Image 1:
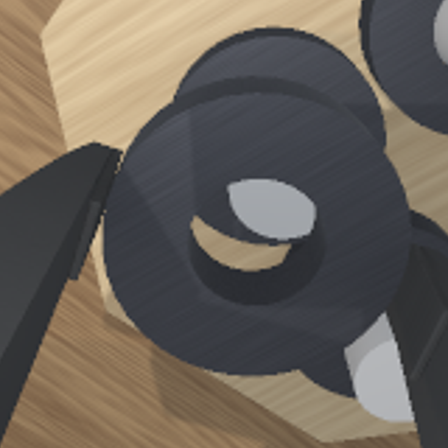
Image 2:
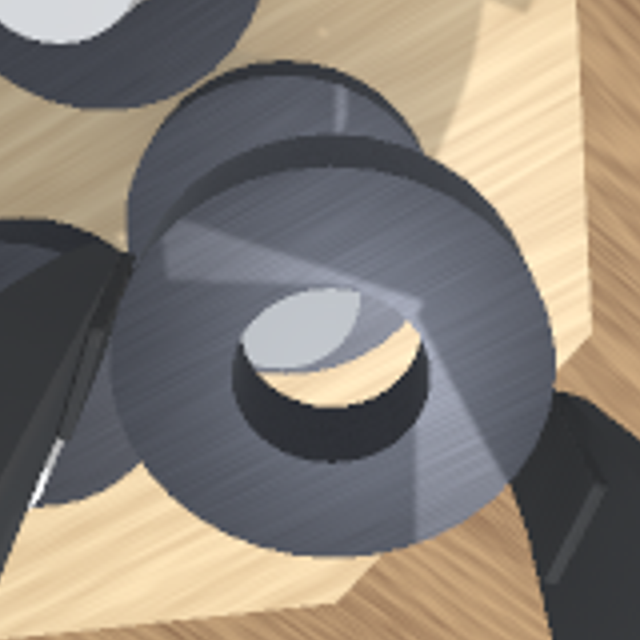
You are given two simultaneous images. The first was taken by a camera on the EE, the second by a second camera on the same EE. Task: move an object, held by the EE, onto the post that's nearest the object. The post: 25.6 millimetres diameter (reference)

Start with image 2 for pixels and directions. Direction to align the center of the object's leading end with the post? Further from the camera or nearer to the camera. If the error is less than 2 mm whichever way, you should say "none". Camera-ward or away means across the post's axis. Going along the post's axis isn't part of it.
none
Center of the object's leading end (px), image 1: [252, 213]
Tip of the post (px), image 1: [284, 188]
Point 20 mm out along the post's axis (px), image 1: [293, 226]
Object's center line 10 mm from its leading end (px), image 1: [255, 233]
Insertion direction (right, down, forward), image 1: [-0.01, -0.32, 0.95]
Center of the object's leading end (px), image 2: [330, 328]
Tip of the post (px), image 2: [279, 297]
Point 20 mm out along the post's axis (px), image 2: [275, 355]
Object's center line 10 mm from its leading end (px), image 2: [330, 361]
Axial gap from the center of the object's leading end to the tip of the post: 12.3 mm
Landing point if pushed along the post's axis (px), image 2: [328, 294]
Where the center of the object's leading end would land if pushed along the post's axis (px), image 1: [250, 190]

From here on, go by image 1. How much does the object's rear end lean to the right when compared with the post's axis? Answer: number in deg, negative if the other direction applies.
1.4
